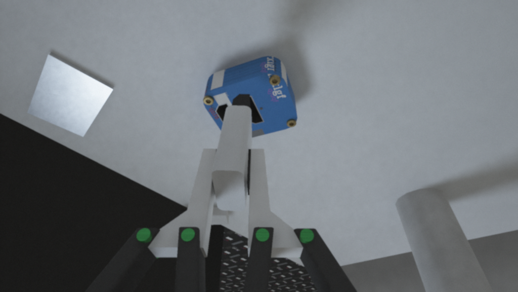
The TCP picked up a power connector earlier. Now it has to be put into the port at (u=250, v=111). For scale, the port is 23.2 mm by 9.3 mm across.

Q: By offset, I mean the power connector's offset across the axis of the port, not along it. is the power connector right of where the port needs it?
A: no
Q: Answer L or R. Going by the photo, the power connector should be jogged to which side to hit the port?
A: R
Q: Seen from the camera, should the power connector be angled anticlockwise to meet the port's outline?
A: Yes
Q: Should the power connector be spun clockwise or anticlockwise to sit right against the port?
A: anticlockwise
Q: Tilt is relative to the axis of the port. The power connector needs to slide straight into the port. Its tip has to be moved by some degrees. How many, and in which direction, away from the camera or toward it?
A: 6 degrees, toward the camera.
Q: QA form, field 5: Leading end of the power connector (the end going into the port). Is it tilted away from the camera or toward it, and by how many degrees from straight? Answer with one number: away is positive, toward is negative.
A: 6°
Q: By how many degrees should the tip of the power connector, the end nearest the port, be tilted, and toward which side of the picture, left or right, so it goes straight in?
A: 3° to the left
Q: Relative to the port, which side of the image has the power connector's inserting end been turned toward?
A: Right
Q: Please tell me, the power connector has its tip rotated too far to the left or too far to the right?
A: Too far to the right.
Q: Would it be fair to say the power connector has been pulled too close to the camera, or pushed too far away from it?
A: pulled
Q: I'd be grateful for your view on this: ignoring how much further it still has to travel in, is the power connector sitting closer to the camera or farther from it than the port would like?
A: closer
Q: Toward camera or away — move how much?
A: 21 mm away from the camera.
